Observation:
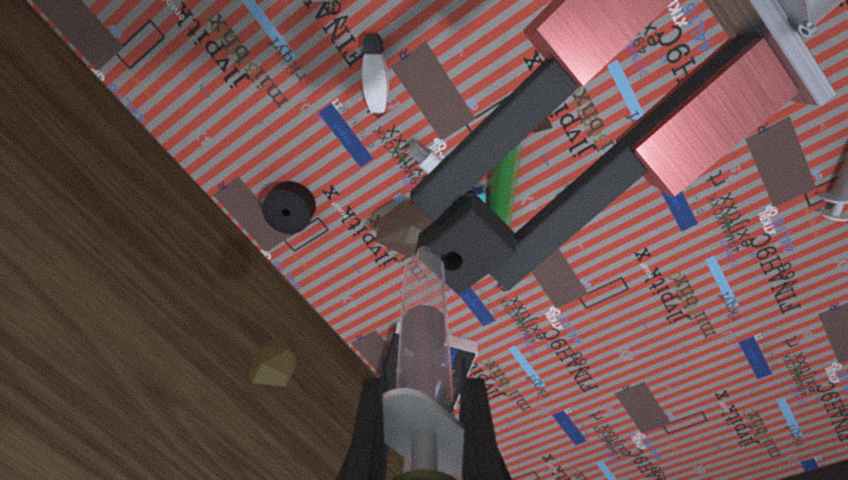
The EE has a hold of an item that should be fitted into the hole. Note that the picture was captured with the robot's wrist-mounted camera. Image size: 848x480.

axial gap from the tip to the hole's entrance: 0.0040 m
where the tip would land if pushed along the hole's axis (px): (425, 245)
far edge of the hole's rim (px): (450, 270)
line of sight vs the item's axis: 28°

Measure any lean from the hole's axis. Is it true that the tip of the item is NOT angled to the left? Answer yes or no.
no
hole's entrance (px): (451, 261)
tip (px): (424, 251)
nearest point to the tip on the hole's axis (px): (450, 267)

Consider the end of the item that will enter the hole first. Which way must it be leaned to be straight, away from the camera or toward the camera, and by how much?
Toward the camera, 4°
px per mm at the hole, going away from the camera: 2.5

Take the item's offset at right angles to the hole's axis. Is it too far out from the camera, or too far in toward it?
Too far in toward the camera, 4.9 mm.

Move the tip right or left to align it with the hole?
right

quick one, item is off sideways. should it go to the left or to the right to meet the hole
to the right
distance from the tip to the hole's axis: 0.0106 m
